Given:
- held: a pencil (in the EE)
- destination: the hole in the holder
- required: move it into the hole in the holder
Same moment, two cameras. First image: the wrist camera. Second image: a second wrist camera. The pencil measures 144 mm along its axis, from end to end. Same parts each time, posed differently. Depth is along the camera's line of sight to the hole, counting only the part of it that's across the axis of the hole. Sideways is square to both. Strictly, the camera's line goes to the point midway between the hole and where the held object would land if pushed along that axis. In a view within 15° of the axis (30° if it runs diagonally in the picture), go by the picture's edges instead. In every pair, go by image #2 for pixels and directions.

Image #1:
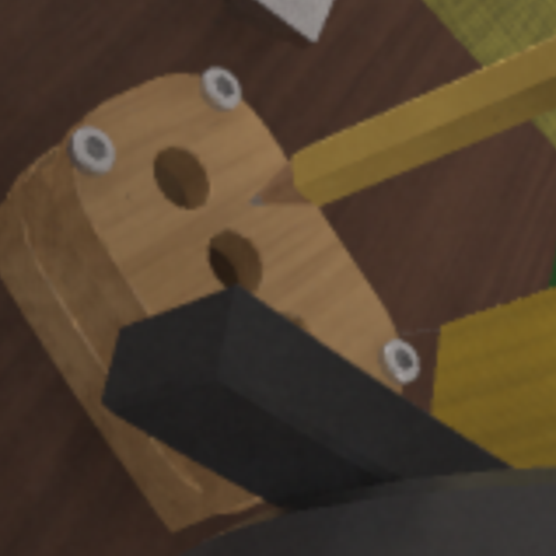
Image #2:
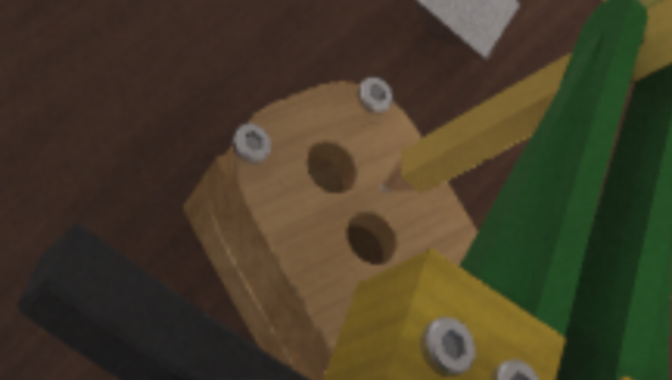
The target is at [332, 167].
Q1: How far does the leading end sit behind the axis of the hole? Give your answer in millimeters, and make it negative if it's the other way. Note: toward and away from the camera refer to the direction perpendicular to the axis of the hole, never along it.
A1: 0.5
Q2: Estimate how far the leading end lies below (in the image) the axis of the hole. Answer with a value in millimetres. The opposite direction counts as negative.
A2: 8.4
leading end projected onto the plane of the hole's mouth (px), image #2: [369, 202]

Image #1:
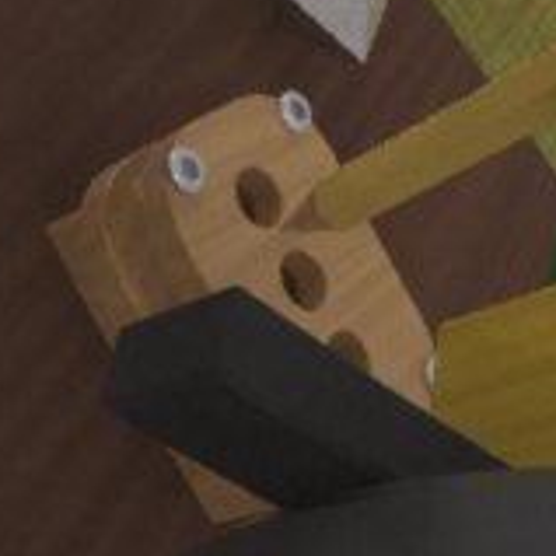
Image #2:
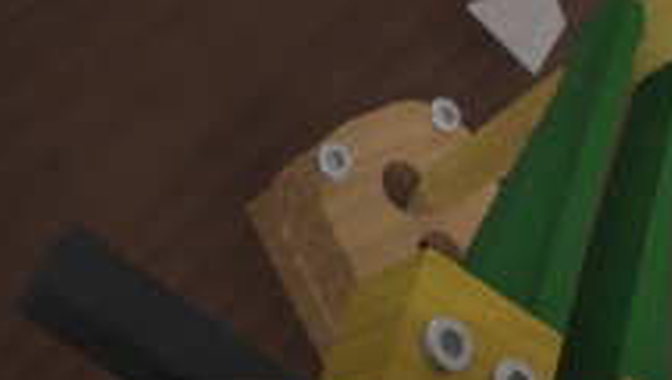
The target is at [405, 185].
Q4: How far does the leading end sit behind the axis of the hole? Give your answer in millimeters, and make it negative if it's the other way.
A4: -8.3
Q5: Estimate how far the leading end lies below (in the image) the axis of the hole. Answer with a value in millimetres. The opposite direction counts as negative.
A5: 4.4
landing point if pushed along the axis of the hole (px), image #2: [385, 227]

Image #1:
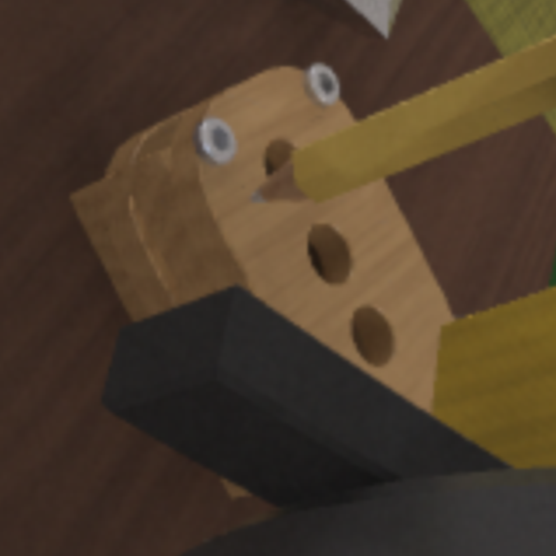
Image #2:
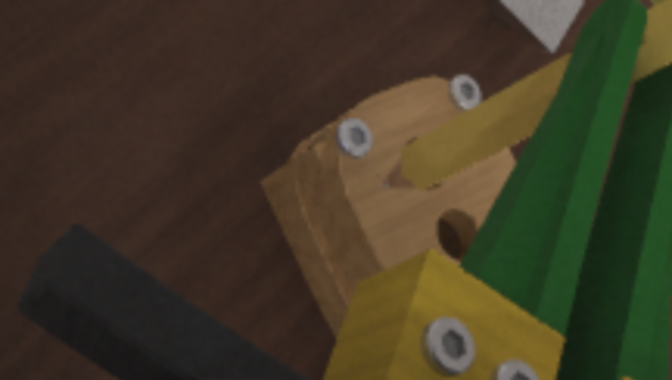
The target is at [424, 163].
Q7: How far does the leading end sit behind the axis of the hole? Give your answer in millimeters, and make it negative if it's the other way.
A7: -11.5
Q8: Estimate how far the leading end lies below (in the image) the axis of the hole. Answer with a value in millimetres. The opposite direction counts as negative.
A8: 0.0
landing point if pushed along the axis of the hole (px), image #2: [378, 188]

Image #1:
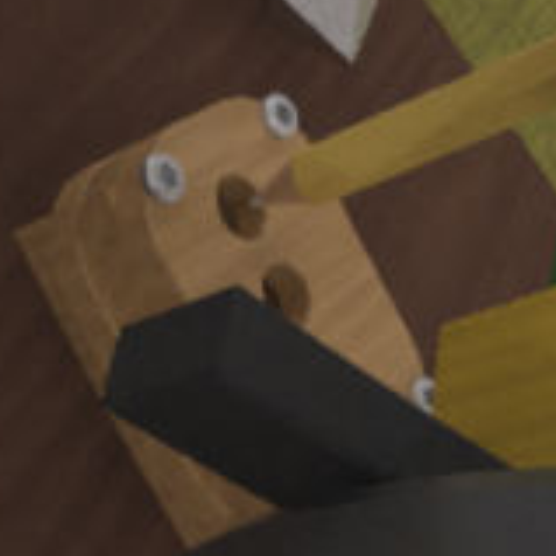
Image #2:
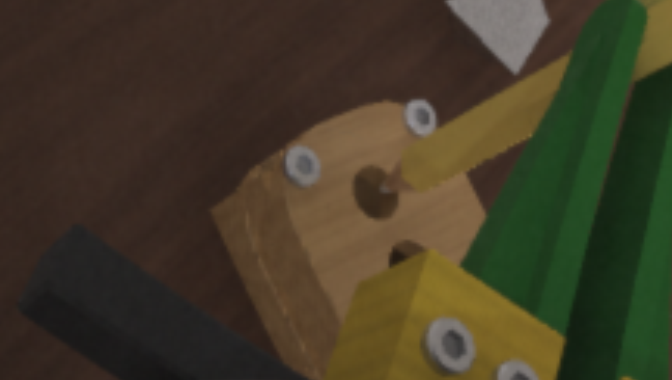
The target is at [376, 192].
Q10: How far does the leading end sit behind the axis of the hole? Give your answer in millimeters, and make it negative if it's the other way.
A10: 0.0
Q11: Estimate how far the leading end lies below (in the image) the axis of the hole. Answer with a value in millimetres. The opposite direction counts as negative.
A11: 0.0
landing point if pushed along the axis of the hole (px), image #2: [376, 192]

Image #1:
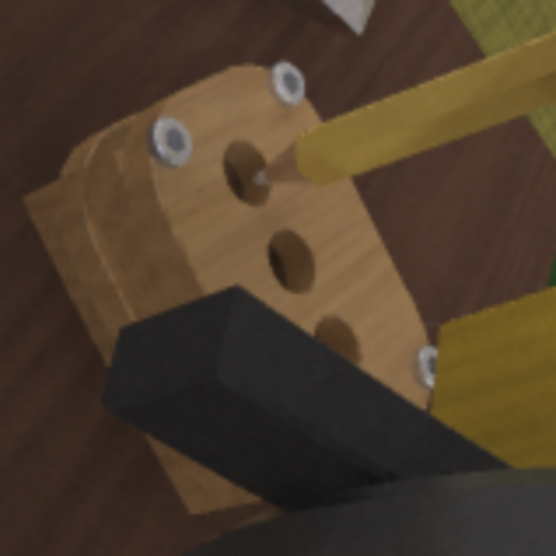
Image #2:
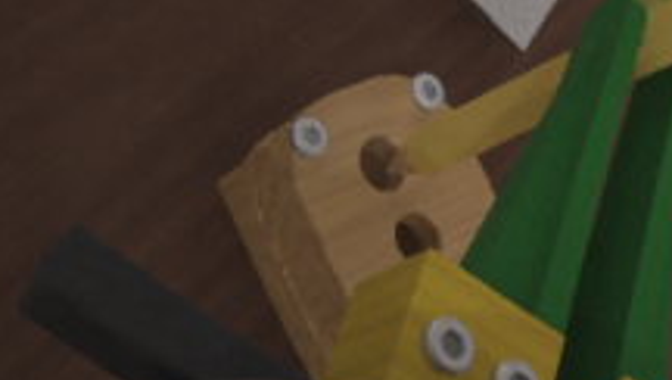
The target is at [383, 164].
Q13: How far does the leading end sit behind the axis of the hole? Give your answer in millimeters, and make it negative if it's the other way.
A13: 0.3
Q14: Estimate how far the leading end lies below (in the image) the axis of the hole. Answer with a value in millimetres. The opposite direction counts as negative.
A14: 1.3
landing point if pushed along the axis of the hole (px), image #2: [388, 170]
